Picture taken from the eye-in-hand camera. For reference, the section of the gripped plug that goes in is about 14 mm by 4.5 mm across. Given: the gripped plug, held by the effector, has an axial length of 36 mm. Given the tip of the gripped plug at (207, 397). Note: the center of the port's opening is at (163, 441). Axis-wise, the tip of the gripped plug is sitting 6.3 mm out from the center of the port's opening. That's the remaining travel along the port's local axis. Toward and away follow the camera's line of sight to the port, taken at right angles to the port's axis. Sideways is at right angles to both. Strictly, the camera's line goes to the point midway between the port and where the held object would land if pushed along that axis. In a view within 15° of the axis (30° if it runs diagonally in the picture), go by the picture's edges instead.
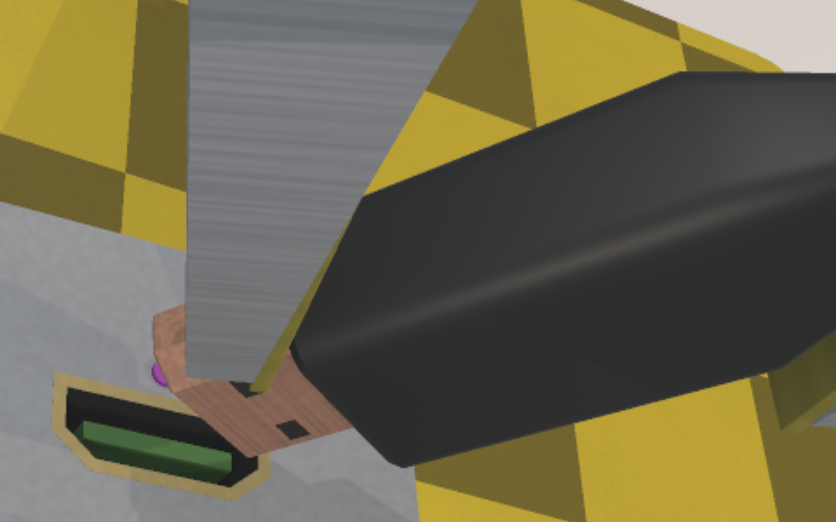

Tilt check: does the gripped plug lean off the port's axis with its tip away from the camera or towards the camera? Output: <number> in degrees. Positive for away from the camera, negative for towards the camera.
-24
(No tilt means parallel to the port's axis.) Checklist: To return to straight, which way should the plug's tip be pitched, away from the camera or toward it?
The tip should be pitched 24° away from the camera.
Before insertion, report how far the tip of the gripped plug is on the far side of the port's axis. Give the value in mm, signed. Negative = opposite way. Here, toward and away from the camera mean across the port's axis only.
0.2
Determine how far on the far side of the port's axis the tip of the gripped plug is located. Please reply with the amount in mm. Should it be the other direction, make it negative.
0.2
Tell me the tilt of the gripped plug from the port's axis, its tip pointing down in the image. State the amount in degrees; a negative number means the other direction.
-24
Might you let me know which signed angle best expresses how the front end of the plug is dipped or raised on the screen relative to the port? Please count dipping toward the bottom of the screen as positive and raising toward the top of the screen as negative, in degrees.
-24°
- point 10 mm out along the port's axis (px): (234, 372)
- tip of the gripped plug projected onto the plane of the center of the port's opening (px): (164, 438)
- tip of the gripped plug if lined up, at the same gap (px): (206, 399)
